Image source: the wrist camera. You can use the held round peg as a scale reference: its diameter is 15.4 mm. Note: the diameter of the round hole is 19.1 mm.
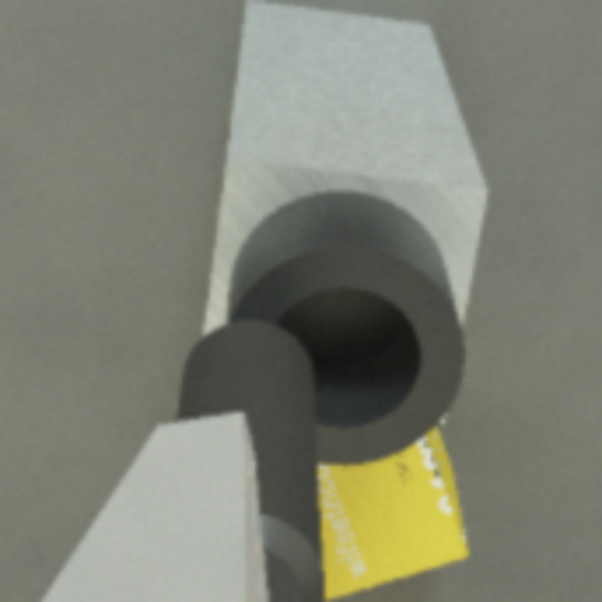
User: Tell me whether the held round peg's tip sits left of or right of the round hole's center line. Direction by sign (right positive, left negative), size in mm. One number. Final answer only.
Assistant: -12
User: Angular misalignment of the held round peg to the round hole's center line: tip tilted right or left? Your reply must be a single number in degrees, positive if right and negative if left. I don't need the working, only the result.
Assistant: -1
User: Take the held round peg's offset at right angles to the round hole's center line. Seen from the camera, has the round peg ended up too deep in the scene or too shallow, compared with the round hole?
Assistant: Too shallow
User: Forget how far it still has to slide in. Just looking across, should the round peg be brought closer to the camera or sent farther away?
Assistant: farther away
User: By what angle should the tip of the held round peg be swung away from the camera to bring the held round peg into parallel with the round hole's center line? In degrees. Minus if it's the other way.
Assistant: -2
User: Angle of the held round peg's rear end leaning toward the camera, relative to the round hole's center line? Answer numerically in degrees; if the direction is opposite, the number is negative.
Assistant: 2
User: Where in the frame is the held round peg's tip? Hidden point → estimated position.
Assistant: (248, 373)
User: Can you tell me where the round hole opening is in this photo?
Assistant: (344, 358)
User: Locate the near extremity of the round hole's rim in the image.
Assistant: (344, 287)
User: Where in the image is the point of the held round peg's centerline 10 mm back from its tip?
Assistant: (246, 412)
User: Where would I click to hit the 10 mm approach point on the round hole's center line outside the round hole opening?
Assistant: (346, 398)
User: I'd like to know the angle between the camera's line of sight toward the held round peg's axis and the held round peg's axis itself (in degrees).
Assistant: 25°
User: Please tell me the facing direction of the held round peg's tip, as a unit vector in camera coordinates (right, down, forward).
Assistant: [-0.03, -0.25, 0.97]
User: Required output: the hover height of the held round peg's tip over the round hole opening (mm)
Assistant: 7 mm
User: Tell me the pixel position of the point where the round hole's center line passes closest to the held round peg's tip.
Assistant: (345, 384)
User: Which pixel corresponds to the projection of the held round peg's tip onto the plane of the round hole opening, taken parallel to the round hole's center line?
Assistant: (249, 348)
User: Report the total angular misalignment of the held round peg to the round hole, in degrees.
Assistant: 2°
